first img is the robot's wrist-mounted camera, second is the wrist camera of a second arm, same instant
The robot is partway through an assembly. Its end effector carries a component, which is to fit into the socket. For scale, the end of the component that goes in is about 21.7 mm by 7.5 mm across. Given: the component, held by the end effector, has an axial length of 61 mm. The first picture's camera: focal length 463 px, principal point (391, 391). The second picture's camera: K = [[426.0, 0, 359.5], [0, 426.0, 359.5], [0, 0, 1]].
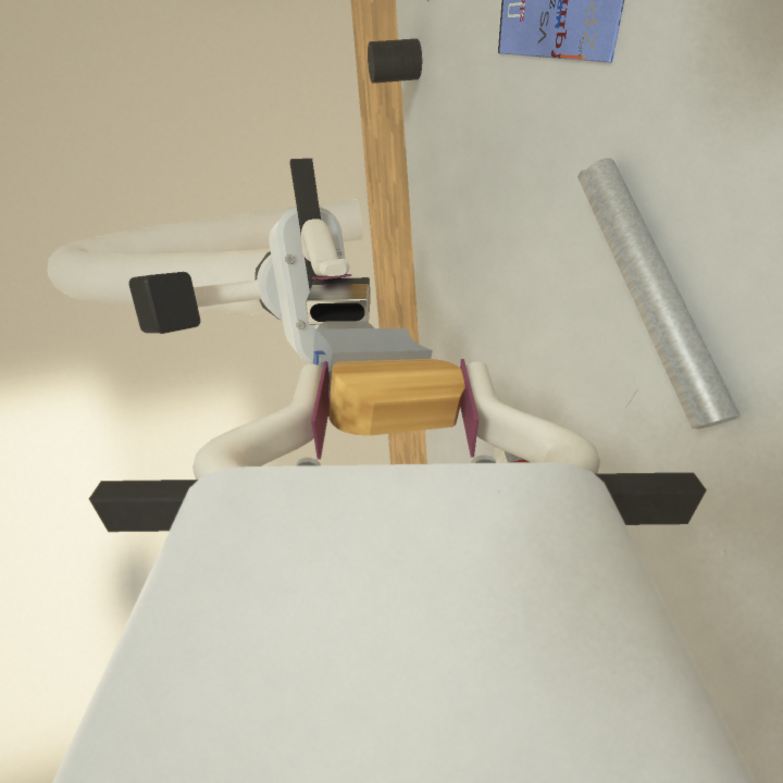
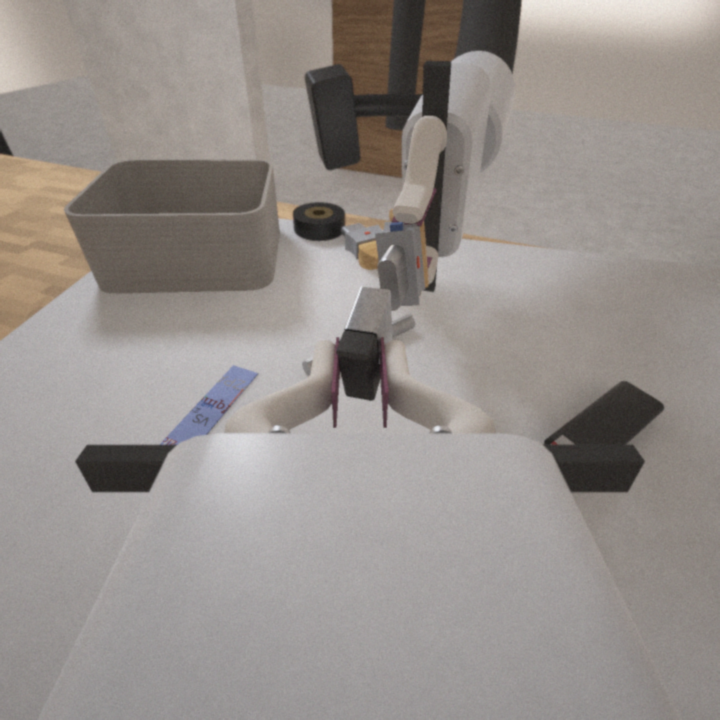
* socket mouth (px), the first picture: (337, 312)
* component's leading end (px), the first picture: (344, 330)
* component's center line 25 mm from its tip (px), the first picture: (367, 358)
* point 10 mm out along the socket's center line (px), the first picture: (335, 322)
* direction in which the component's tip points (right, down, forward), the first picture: [-0.38, -0.46, 0.80]
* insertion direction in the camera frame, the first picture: [-0.01, -0.52, 0.85]
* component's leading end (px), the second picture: (388, 286)
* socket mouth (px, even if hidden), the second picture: (377, 313)
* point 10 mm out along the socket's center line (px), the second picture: (383, 293)
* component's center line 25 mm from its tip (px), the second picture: (400, 265)
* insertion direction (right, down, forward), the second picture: [-0.26, 0.78, -0.57]
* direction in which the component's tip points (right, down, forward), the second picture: [-0.26, 0.51, -0.82]
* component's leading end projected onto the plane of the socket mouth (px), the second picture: (377, 321)
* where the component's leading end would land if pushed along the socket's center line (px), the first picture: (347, 312)
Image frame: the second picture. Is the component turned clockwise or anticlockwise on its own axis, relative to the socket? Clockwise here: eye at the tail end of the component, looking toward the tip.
clockwise
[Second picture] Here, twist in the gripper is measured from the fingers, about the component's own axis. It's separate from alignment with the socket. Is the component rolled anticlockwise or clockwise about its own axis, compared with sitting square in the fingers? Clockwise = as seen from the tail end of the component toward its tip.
clockwise
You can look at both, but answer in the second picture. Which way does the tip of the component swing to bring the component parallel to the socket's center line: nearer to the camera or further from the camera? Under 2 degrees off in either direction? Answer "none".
further
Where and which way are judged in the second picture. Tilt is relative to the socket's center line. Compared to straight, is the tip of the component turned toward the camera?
Yes
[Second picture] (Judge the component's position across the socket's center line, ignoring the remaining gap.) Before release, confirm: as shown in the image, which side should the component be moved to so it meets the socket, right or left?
Left
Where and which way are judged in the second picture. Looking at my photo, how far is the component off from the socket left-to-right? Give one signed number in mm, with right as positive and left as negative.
+1.0 mm
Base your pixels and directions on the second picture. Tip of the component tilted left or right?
Left
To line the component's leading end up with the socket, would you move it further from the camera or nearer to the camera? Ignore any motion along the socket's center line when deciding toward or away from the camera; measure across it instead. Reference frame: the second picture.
nearer
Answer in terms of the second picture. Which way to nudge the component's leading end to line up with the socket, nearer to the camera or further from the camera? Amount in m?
nearer, 0.0040 m
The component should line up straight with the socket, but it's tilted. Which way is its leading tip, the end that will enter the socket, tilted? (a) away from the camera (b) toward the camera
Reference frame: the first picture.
a
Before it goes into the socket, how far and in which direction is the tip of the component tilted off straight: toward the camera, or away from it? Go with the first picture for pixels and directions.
7° away from the camera
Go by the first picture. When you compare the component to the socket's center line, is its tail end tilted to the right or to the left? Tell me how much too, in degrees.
right, 21 degrees
